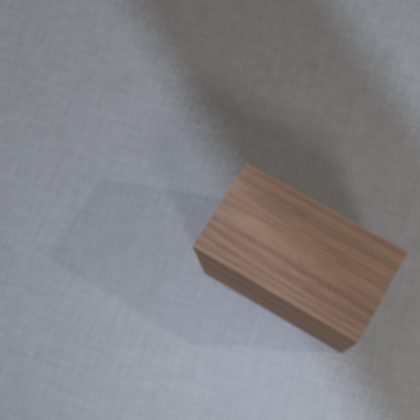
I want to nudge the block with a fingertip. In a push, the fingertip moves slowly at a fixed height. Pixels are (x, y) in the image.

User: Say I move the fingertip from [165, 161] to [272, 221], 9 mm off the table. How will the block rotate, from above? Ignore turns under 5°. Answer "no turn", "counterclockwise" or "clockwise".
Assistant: clockwise
